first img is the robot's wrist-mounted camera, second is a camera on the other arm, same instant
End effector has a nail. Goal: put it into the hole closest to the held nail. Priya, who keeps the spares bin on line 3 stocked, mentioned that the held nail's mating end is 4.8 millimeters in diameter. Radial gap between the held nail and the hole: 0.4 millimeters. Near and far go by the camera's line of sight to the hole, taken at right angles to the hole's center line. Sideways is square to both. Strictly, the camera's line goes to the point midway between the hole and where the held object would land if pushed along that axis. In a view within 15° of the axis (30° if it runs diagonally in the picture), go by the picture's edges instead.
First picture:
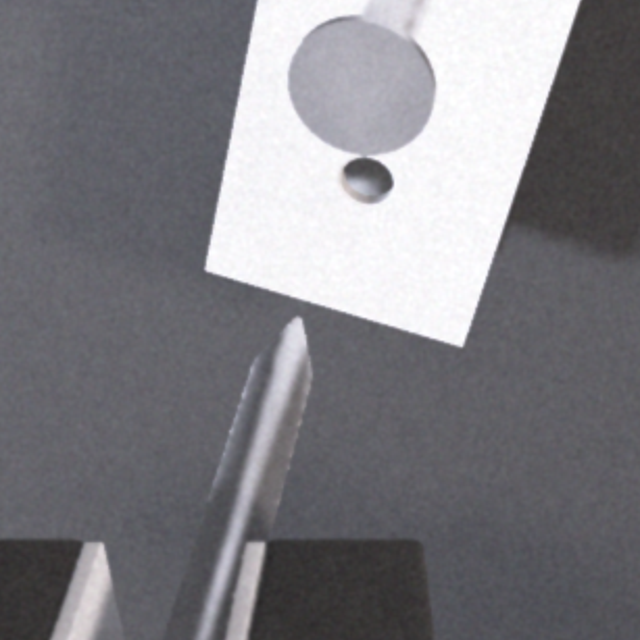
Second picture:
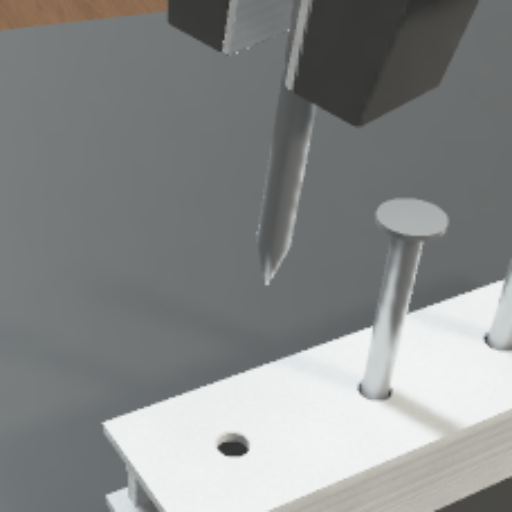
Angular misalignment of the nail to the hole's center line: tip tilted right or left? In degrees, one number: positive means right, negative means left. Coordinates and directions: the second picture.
-3
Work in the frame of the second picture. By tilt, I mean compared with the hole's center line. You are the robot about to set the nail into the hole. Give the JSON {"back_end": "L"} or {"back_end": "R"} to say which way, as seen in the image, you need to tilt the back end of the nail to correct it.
{"back_end": "L"}
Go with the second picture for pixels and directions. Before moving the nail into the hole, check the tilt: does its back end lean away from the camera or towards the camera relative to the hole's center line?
Towards
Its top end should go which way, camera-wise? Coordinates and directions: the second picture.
Away from the camera.
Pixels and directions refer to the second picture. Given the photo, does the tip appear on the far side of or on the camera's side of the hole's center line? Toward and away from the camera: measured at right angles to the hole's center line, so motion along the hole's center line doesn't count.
Far side
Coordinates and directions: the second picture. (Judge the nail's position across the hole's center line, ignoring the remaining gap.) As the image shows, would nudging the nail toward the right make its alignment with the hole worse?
Yes
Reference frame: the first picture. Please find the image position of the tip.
[297, 320]
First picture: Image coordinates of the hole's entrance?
[366, 182]
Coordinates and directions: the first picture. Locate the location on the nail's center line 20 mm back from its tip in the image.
[250, 479]
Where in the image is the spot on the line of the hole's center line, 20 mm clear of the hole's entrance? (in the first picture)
[324, 290]
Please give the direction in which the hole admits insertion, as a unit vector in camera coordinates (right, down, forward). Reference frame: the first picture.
[0.11, -0.56, 0.82]
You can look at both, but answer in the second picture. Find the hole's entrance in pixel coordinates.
[233, 443]
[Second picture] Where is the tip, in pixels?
[266, 283]
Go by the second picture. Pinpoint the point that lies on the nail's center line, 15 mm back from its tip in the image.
[281, 194]
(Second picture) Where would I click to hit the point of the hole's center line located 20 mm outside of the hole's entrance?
[241, 349]
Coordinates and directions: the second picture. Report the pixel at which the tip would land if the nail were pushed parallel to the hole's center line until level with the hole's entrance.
[250, 433]
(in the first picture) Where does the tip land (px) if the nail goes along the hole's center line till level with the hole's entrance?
[367, 149]
